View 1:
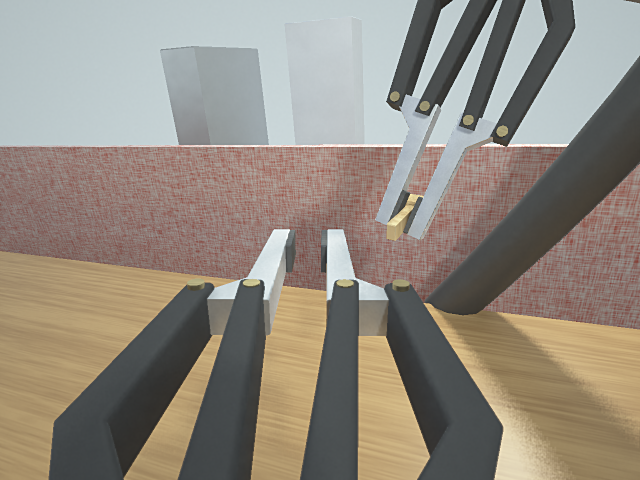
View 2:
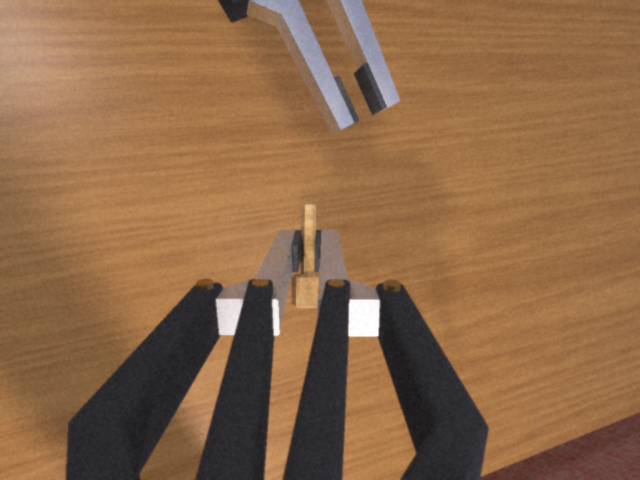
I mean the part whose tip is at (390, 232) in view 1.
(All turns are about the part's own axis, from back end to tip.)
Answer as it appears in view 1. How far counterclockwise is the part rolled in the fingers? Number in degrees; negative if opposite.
14.3
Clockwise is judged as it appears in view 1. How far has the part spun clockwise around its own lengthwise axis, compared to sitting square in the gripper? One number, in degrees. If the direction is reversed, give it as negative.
-14.3
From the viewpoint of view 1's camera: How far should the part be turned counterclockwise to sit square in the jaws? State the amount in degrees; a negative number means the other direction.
-14.3
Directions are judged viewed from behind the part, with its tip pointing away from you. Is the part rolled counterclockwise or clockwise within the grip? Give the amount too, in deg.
14.3° clockwise
